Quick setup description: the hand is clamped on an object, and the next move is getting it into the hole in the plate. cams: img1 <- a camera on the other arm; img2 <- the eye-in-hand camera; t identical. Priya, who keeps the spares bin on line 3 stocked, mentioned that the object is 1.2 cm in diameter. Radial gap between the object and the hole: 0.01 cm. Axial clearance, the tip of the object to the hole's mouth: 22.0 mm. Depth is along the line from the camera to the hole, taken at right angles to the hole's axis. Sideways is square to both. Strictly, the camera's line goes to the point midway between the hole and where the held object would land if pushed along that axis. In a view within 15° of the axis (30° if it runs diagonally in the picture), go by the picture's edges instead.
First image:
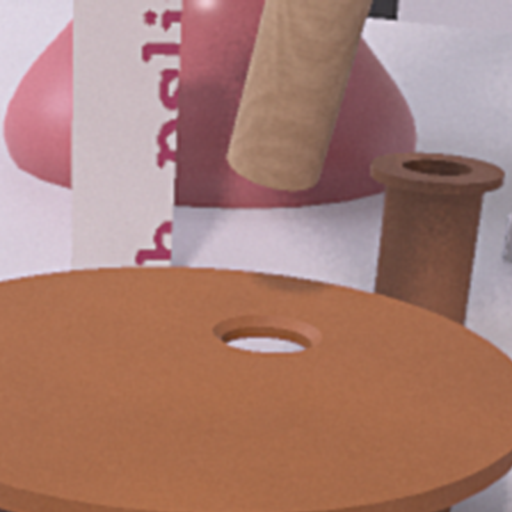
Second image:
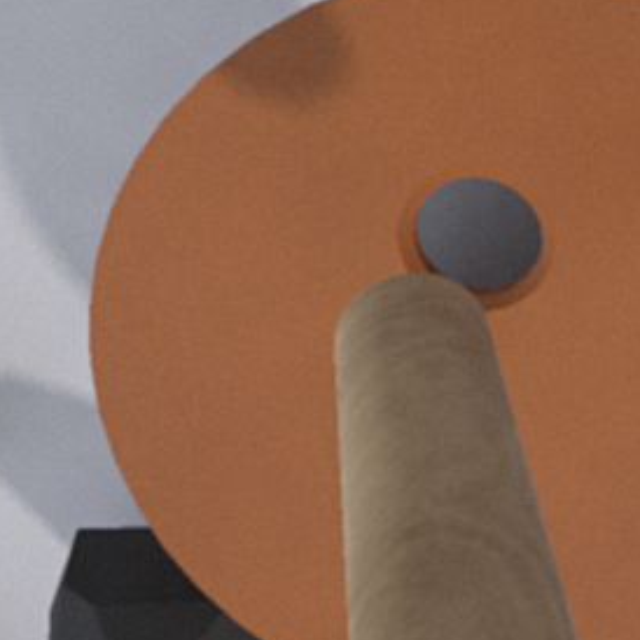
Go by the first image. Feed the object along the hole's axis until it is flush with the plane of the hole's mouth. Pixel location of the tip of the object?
(260, 331)

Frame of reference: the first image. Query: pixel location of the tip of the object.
(273, 166)

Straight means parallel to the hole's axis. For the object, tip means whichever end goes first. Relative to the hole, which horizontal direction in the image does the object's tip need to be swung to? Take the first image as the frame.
Right

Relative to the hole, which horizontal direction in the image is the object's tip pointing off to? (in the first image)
Left

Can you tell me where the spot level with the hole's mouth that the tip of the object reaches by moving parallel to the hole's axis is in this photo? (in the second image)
(465, 244)

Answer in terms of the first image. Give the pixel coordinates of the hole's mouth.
(267, 333)

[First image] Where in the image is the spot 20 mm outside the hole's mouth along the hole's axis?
(279, 183)

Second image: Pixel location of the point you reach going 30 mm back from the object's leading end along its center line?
(446, 538)

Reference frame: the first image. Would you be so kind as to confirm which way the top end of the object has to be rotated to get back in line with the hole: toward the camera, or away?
Away

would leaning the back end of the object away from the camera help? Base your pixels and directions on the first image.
yes

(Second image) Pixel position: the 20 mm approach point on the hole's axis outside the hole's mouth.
(431, 327)

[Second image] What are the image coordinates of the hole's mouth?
(476, 241)

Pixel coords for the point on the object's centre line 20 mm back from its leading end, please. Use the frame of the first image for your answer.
(315, 12)

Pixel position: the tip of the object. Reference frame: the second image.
(413, 340)

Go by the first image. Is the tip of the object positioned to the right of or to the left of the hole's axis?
Left

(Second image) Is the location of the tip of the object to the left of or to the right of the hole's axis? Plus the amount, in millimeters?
Left, 0.8 mm

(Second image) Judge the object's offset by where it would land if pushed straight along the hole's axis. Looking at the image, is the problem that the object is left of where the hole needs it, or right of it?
It's left of it.
